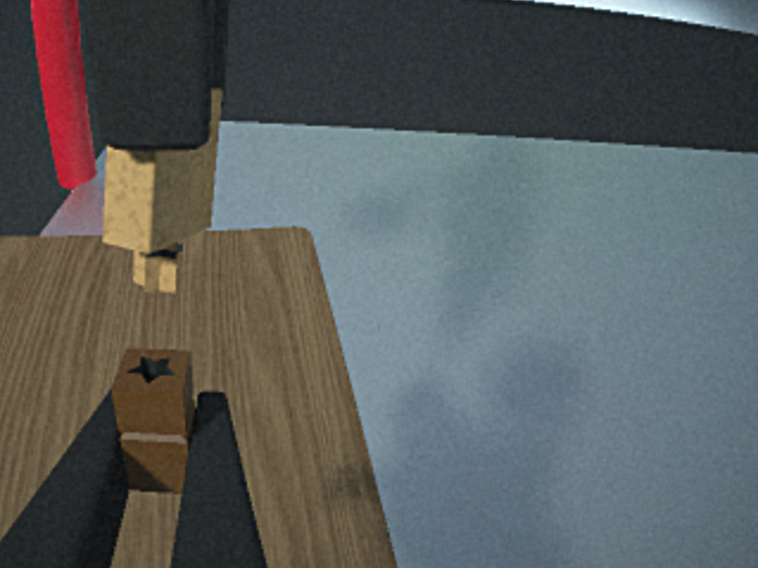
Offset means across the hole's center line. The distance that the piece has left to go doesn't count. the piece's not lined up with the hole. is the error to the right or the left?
to the right
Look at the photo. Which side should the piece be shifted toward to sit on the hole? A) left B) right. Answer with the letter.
A
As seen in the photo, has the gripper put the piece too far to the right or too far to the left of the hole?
It has put it too far to the right.
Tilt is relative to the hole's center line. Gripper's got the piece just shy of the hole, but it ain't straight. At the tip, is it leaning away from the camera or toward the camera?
Toward
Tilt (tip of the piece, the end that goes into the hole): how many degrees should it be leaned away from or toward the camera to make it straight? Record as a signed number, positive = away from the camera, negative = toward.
6.1°
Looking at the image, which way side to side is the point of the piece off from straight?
Left
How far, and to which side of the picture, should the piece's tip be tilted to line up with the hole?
6.8° to the right
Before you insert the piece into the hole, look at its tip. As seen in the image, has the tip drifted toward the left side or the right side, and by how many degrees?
The left side, 6.8 degrees
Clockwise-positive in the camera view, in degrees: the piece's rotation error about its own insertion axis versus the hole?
21.5°
